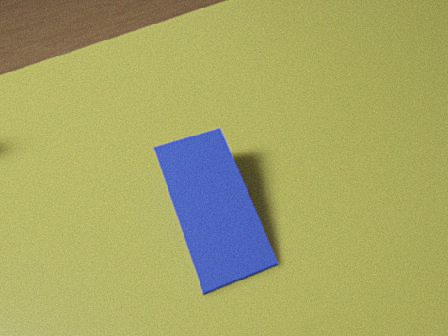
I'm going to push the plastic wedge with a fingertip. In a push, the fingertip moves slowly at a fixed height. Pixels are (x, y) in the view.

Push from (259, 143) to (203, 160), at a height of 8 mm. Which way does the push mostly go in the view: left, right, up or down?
left

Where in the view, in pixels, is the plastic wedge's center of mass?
(207, 192)

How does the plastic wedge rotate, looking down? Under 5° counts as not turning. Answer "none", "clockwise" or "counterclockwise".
counterclockwise
